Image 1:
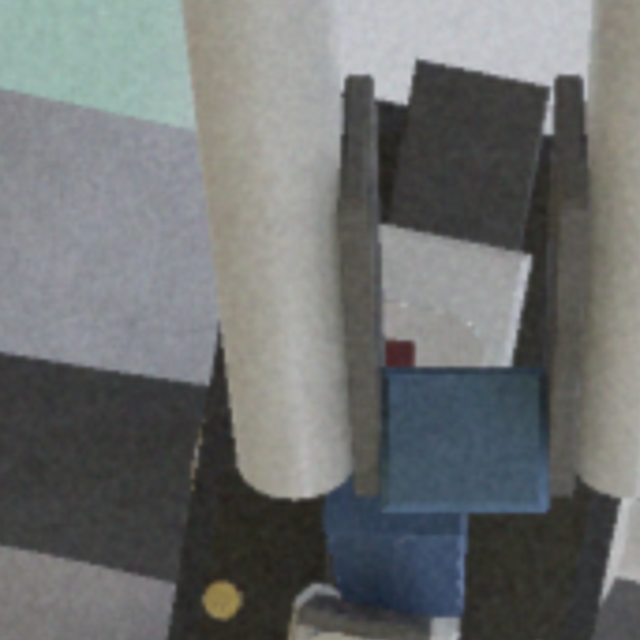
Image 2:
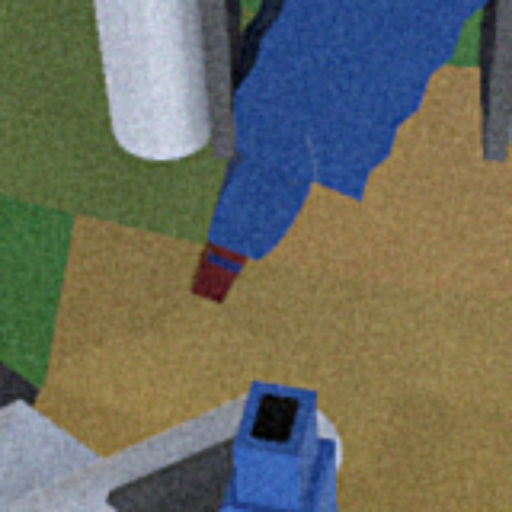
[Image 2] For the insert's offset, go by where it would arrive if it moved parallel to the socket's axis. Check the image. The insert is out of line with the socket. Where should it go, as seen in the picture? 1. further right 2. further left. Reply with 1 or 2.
1

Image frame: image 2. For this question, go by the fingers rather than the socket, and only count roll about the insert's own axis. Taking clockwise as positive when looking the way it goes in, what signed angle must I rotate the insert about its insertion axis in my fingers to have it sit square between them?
-10°

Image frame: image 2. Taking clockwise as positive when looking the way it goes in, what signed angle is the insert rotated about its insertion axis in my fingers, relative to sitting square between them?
10°

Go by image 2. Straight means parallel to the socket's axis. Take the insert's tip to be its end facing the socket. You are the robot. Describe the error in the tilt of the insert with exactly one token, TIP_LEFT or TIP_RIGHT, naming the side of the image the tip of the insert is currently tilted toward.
TIP_LEFT

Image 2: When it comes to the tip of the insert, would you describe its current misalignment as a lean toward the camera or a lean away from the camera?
Away

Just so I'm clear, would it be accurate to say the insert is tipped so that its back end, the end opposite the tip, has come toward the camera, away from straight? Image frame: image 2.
Yes

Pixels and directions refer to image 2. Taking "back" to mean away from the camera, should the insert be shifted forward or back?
forward

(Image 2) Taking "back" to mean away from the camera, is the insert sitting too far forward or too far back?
too far back
